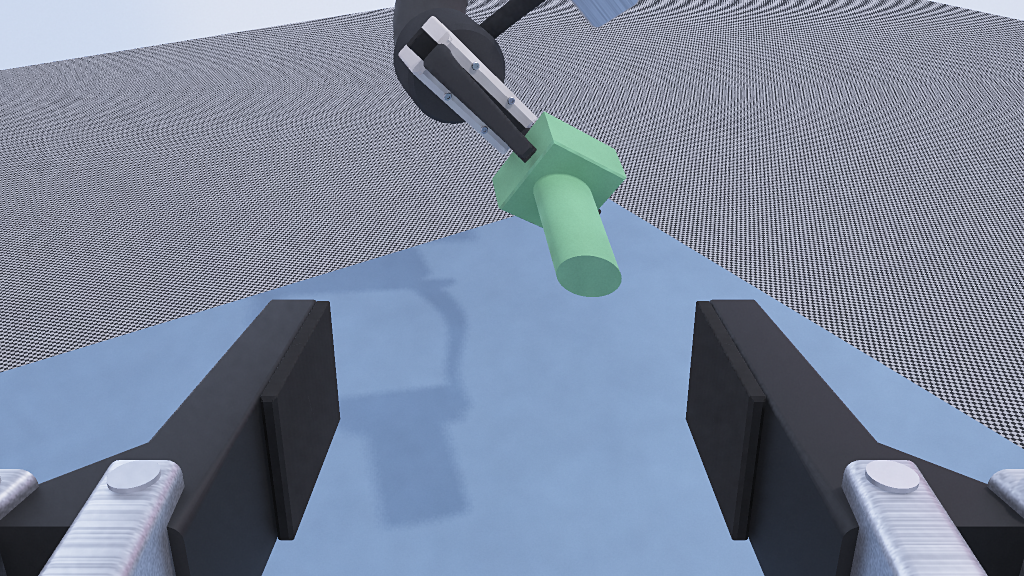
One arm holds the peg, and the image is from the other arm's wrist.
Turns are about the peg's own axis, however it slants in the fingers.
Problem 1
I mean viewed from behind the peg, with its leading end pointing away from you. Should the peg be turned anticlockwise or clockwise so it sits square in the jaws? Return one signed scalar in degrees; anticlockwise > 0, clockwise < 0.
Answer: 15.5

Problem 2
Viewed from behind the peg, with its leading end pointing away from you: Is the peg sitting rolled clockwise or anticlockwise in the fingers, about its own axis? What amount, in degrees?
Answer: clockwise, 15.5°

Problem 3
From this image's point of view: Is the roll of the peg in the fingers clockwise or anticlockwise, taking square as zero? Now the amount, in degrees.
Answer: anticlockwise, 15.5°
